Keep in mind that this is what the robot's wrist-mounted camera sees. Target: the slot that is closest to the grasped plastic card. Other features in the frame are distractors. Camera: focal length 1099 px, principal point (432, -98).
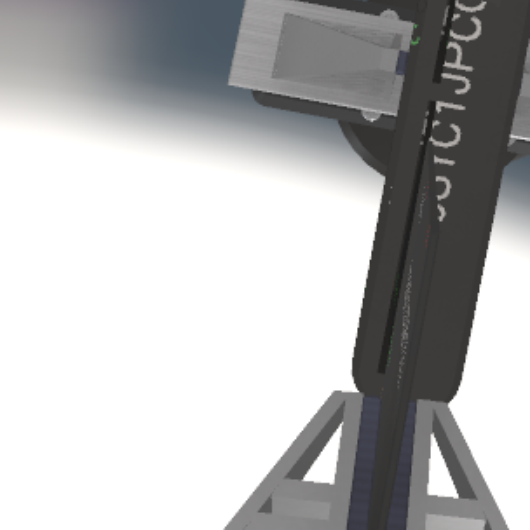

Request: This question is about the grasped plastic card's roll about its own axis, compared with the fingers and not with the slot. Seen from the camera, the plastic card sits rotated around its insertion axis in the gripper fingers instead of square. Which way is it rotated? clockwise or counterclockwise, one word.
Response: clockwise

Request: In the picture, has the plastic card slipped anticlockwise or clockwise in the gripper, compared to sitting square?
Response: clockwise

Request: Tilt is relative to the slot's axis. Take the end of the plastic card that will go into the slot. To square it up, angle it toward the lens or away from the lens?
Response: Toward the lens

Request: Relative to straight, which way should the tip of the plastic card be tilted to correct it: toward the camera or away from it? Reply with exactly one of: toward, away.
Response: toward

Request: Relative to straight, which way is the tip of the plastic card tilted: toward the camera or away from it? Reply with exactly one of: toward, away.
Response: away
